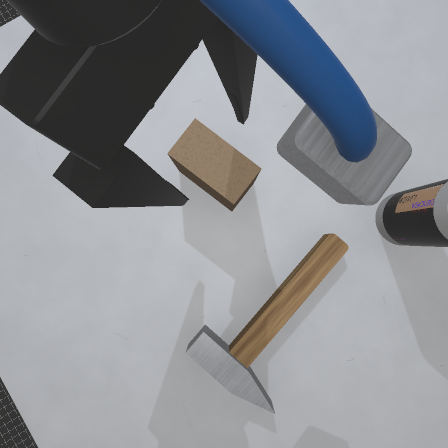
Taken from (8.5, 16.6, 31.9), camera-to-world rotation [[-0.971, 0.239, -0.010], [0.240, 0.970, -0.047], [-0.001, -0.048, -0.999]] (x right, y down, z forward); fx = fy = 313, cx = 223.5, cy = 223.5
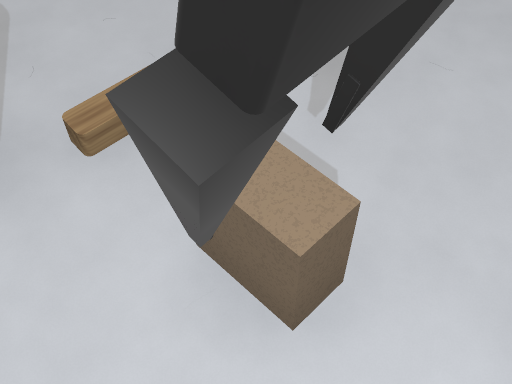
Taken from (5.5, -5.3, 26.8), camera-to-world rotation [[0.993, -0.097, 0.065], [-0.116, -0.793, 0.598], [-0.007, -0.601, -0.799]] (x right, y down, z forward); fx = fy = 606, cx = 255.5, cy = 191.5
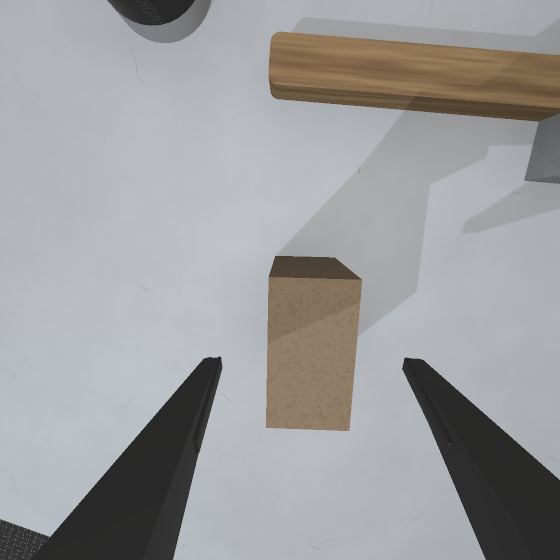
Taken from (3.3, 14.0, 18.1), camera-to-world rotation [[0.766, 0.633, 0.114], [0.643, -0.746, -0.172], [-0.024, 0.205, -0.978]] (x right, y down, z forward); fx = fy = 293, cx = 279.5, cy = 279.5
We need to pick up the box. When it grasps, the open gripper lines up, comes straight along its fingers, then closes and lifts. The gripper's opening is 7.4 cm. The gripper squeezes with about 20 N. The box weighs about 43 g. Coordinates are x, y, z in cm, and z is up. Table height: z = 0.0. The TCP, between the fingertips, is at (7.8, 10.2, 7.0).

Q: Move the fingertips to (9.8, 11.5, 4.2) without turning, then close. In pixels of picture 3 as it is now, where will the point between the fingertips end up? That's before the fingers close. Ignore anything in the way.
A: (352, 341)

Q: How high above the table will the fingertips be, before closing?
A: 4.2 cm

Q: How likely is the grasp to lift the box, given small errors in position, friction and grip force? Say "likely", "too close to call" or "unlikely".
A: unlikely

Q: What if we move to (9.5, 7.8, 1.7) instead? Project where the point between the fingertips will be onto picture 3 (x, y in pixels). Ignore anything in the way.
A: (298, 363)

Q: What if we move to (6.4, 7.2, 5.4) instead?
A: (243, 371)

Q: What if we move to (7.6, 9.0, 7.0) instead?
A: (287, 380)

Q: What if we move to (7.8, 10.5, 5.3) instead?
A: (312, 340)

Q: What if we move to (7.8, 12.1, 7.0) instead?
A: (343, 328)

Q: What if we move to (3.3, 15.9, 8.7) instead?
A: (327, 170)

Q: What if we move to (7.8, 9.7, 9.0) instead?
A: (306, 400)
